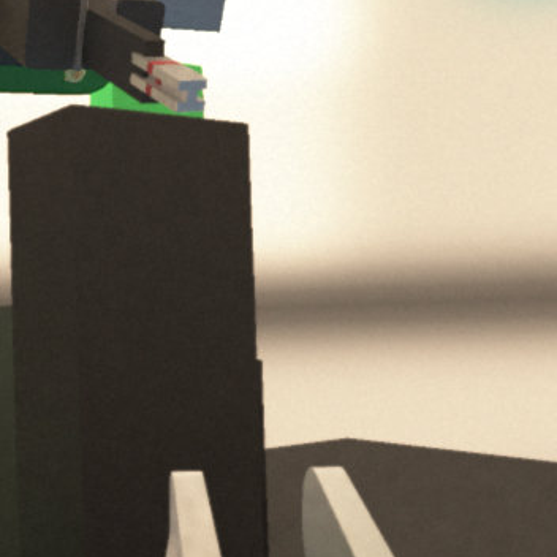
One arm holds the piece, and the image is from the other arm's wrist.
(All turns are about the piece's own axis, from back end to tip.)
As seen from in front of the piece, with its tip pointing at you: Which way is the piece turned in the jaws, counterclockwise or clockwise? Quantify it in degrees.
Counterclockwise, 4 degrees
